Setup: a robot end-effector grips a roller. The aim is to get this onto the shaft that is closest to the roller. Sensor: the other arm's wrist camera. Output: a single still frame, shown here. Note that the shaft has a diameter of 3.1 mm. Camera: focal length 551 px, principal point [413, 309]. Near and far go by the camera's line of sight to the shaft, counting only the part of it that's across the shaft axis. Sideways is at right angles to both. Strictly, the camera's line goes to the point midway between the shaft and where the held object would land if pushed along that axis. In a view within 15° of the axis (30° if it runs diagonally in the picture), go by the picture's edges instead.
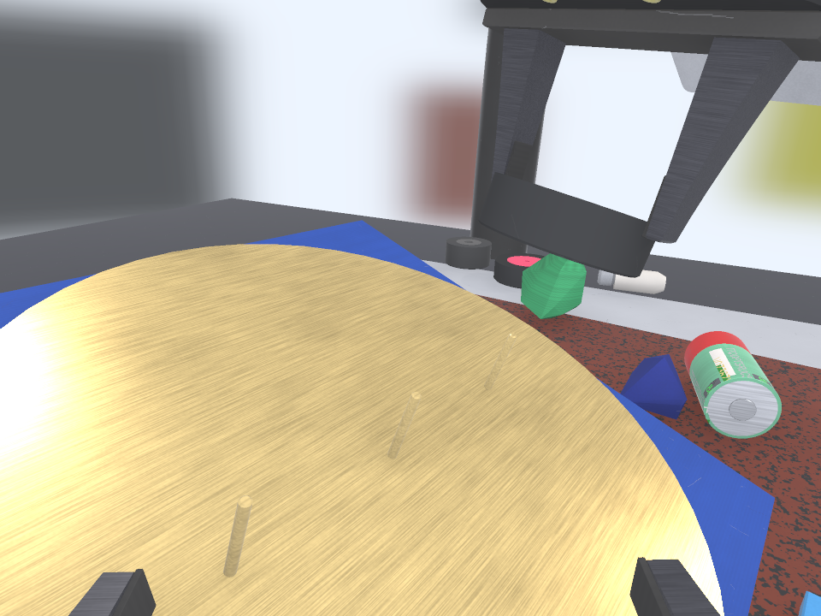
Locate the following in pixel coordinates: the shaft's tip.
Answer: [513, 334]

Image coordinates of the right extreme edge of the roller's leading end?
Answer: [638, 277]

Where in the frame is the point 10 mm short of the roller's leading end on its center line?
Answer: [567, 220]

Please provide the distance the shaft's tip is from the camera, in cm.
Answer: 21.3 cm

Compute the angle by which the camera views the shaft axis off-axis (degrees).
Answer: 60.6

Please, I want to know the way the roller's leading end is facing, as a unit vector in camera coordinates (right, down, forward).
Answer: [-0.31, 0.92, 0.26]

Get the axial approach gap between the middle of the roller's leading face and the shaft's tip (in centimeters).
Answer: 3.74

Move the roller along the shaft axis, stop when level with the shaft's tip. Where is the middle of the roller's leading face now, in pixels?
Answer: [514, 332]

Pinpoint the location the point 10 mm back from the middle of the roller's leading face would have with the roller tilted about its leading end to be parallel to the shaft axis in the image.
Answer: [568, 222]

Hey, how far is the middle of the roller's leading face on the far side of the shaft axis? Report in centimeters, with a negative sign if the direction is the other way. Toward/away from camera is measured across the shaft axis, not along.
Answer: +0.17

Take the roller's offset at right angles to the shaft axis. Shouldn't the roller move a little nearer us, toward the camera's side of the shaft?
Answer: Yes

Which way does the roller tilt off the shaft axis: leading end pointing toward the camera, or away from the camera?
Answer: Toward

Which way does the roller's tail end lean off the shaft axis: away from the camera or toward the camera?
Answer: Away

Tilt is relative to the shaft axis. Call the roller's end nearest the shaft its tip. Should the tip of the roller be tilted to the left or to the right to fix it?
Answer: The tip should be tilted to the left.

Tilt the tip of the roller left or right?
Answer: Left
